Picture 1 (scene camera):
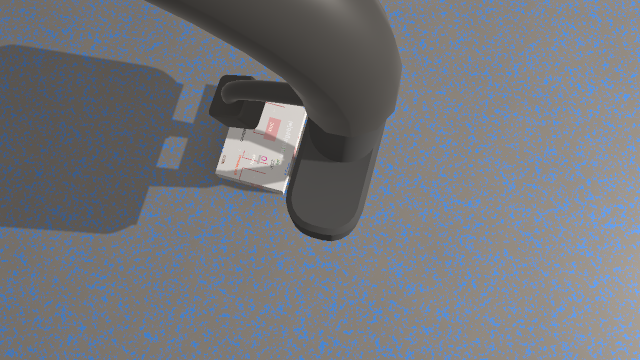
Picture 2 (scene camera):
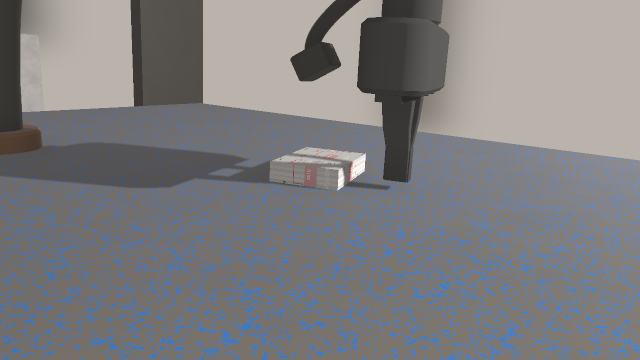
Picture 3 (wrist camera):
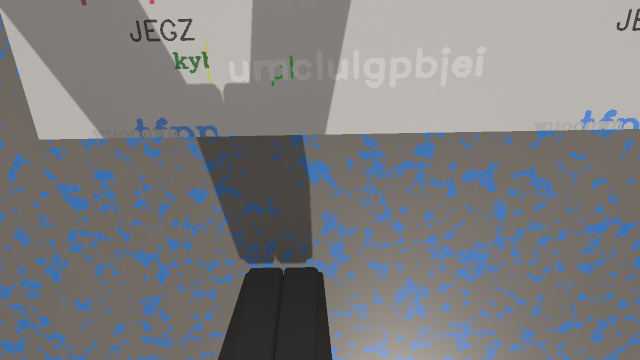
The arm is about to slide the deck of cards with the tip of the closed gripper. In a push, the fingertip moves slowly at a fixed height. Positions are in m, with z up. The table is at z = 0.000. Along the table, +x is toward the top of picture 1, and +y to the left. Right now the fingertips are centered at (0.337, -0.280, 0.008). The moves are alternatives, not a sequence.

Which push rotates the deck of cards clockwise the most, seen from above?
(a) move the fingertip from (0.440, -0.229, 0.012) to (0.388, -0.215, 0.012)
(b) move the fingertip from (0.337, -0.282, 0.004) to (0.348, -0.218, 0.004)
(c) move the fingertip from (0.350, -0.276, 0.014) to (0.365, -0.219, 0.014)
(b)

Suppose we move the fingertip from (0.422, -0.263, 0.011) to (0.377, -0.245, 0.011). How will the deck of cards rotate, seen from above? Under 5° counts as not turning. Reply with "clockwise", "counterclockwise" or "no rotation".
clockwise

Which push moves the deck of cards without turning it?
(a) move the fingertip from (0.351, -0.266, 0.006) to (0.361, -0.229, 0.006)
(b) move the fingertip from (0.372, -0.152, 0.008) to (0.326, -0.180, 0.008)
(a)

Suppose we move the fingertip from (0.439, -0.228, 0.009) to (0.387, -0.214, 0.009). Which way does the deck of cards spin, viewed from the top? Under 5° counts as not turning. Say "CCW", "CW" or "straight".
straight

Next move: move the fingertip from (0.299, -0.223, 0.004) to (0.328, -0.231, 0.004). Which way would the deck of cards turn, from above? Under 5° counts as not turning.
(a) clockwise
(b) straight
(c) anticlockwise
c

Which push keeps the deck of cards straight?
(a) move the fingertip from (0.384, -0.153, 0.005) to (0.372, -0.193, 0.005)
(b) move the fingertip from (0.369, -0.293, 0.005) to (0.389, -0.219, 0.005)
(a)

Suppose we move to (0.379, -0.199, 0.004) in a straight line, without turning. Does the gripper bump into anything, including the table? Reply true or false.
true

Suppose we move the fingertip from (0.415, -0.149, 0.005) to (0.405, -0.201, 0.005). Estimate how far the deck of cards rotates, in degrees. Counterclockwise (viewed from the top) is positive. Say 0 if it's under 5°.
-20

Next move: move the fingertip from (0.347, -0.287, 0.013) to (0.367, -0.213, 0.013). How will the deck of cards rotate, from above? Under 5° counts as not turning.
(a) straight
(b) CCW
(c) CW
a

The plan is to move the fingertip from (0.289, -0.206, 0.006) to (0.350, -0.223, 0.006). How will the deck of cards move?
It slides, and turns counterclockwise by about 10° (seen from above).

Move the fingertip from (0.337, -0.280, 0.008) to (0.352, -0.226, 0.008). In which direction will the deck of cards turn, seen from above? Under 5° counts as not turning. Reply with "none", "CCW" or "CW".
CW

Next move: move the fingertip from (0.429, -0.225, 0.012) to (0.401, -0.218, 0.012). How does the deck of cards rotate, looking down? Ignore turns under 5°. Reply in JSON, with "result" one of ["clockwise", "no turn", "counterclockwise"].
{"result": "no turn"}

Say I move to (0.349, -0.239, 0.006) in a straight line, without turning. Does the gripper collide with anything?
Yes

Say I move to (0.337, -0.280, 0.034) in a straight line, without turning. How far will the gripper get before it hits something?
All the way

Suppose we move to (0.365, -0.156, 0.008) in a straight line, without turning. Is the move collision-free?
No
